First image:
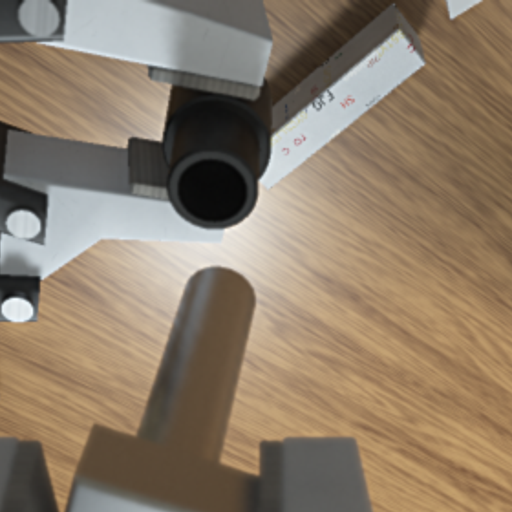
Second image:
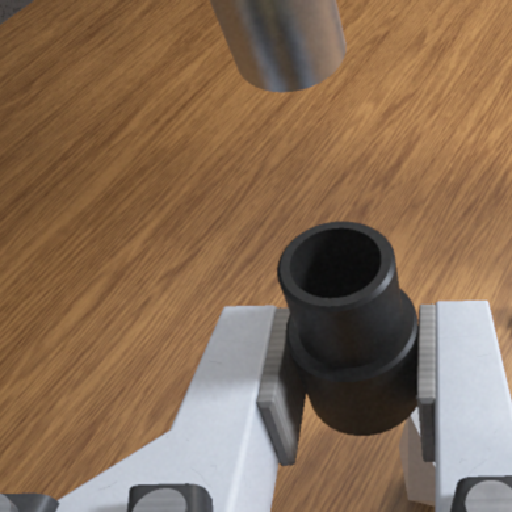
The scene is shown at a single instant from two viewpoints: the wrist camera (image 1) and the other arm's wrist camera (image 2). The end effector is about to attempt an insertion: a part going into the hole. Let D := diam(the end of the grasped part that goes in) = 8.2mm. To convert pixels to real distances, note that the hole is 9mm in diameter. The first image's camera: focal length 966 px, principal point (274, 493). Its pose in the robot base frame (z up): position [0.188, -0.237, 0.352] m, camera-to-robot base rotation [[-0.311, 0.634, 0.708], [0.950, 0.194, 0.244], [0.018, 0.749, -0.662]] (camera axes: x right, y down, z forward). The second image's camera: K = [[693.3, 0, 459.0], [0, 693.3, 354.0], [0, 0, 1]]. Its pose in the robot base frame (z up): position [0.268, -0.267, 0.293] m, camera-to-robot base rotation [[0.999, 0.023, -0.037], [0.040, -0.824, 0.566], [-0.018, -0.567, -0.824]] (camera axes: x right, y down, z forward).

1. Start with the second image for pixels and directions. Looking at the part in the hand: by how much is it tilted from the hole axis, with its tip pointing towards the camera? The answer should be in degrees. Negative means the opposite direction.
-6

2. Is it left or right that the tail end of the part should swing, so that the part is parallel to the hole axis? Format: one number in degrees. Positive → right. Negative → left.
3

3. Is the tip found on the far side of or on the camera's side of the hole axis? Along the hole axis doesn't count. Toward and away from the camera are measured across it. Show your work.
The second image: tip at (290, 51), hole at (335, 261)
The first image: tip at (220, 298), hole at (212, 191)
Let g be the gap along the axis, d the offset away from the second image's camera, and s the offset to the right in the second image
s ≈ 0.6 mm
In the second image it looks 15.7 mm out along the axis: 0.67 g + 0.75 d = 15.7
In the first image it looks 2.0 mm across the axis (right is positive): 0.99 d + 0.13 s = 2.0
Solving: g = 21.3 mm, d = 1.9 mm
Answer: Far side

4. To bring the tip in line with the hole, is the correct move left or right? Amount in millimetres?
0.6 mm left
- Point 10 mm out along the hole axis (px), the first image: (208, 236)
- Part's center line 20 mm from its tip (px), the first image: (188, 411)
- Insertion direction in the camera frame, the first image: [0.01, -0.75, 0.67]
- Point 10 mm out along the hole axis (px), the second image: (316, 185)
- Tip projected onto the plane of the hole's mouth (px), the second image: (338, 246)
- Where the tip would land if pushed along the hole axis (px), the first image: (227, 195)

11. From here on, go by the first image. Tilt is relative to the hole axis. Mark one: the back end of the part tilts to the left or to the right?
left
